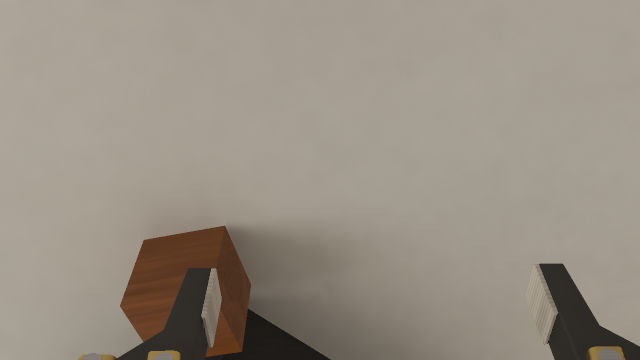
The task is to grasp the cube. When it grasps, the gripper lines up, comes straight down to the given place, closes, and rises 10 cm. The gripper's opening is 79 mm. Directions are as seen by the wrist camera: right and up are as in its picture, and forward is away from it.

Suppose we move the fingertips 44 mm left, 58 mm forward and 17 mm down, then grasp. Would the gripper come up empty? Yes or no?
No
